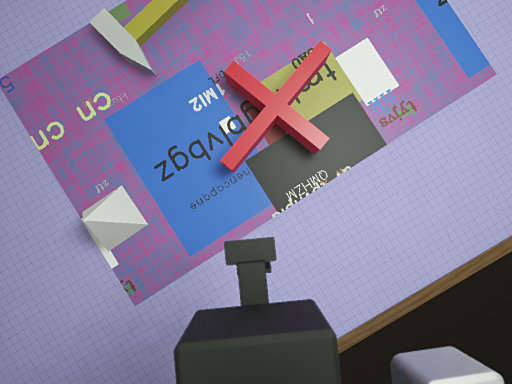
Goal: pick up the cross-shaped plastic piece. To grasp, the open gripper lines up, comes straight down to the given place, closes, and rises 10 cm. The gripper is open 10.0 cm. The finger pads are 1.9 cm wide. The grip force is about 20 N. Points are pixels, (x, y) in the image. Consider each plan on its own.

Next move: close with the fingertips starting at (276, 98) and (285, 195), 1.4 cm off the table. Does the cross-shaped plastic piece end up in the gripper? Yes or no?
No

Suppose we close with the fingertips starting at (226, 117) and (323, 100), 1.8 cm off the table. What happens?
It's held firmly, and lifts cleanly.

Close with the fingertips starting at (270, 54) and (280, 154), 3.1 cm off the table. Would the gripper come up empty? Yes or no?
No
